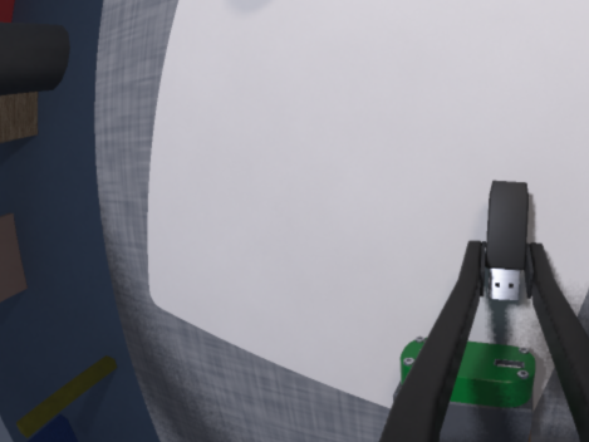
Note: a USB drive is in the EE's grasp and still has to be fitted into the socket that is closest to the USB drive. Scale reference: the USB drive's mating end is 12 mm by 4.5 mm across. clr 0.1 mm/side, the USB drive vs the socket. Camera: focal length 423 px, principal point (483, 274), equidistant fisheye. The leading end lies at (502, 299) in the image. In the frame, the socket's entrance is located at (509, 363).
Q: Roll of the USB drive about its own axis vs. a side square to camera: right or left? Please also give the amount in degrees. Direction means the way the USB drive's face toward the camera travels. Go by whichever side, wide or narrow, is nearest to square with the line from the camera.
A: 3° right

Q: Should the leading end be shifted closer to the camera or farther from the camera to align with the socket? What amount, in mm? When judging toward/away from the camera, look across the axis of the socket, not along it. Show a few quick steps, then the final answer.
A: Leading end at (502, 299), socket at (509, 363)
Gap along the axis ≈ 30.7 mm
Pushed straight in, it lands at (497, 366)
Its miss has a component of 3.7 px closer to the camera
Scale that way ≈ 1.24 px/mm
Offset = 3.7 / 1.24 = 3.0 mm
Final answer: 3.0 mm farther

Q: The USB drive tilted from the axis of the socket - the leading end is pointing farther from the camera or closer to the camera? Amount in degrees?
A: 20° closer

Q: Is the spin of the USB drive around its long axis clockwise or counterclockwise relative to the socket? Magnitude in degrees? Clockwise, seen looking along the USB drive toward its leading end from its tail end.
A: 5° counterclockwise

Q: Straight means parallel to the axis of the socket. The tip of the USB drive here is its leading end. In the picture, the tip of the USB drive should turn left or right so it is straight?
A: left
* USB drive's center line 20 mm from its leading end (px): (505, 248)
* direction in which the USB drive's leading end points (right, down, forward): [-0.06, 1.00, -0.01]
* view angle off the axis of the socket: 58°
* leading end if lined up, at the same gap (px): (516, 298)
